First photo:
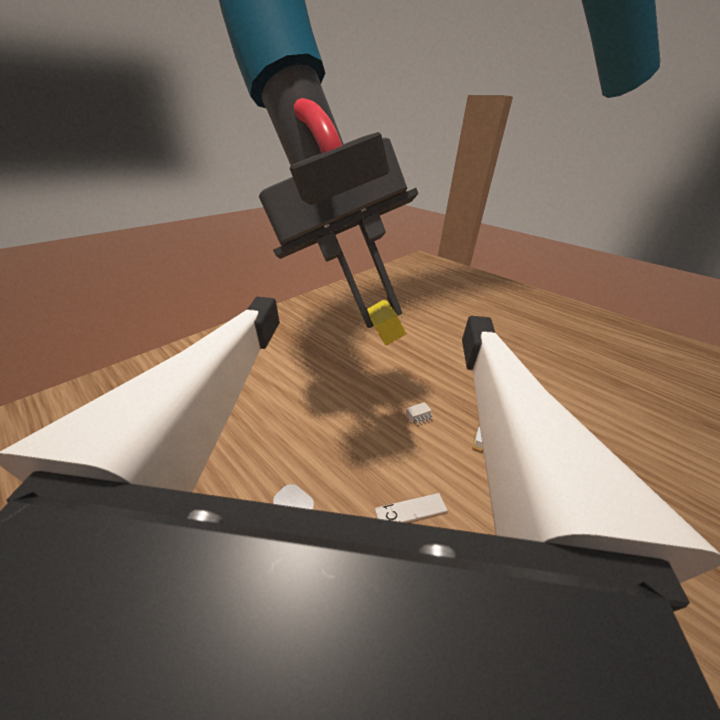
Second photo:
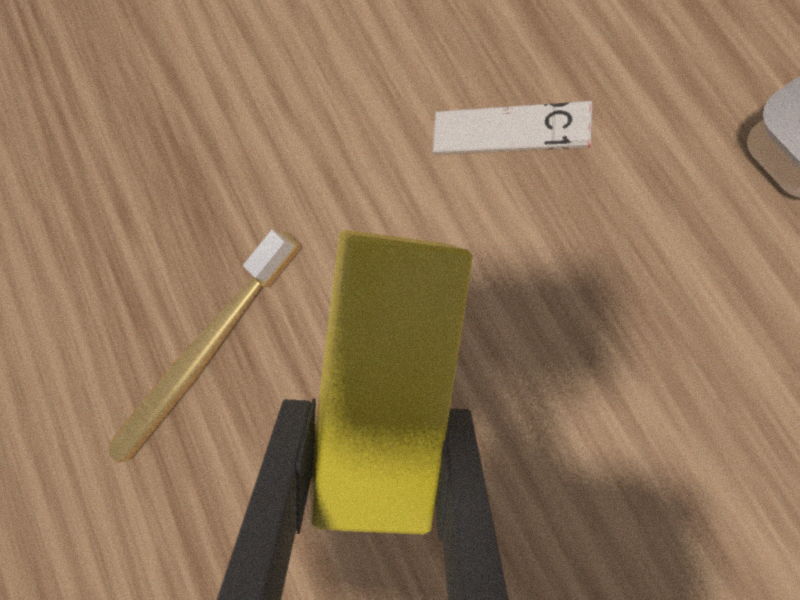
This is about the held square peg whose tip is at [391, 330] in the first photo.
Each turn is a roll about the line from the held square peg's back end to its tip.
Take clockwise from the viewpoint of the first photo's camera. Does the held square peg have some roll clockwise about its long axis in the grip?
no

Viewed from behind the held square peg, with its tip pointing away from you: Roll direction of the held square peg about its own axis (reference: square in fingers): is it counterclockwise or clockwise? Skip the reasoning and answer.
clockwise

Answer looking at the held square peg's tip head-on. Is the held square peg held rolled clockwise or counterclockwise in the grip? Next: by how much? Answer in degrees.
counterclockwise, 8.2°
